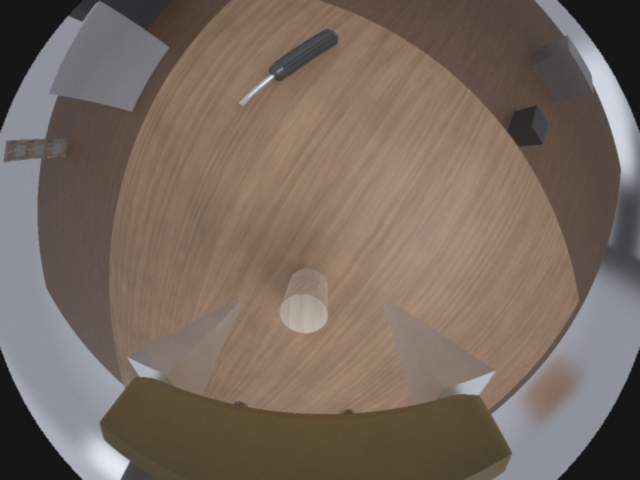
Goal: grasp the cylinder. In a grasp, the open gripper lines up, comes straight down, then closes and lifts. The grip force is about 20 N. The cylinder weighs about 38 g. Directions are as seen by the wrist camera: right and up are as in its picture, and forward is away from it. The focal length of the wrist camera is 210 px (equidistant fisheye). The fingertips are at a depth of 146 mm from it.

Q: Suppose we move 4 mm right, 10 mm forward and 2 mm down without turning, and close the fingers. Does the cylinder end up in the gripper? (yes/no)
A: no

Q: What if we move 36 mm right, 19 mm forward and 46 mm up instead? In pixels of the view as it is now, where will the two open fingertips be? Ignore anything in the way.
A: (290, 241) and (418, 241)

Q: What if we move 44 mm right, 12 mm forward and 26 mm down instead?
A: (300, 330) and (424, 324)

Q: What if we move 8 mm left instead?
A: (232, 301) and (373, 304)

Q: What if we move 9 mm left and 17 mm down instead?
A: (233, 322) and (371, 326)
